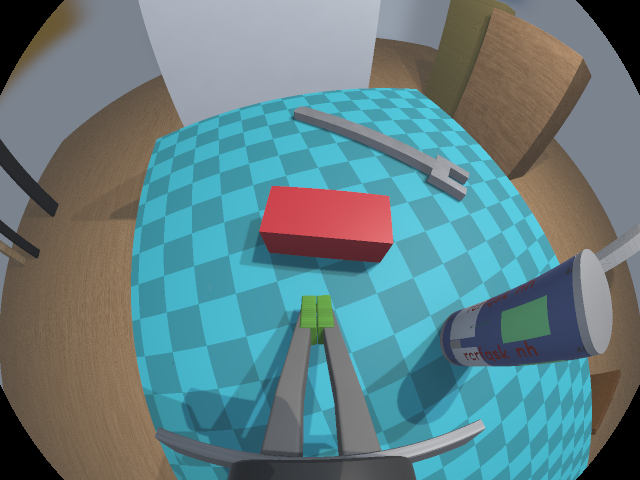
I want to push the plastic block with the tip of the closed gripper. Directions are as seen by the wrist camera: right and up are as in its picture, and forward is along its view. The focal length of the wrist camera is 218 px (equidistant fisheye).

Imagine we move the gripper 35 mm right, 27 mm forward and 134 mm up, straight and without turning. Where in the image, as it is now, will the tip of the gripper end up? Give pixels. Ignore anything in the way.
(356, 143)

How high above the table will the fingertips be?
55 mm

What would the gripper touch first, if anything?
The plastic block

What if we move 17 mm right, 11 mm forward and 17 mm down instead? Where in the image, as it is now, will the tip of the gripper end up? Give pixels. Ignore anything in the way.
(338, 320)

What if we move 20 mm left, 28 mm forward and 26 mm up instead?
(293, 264)
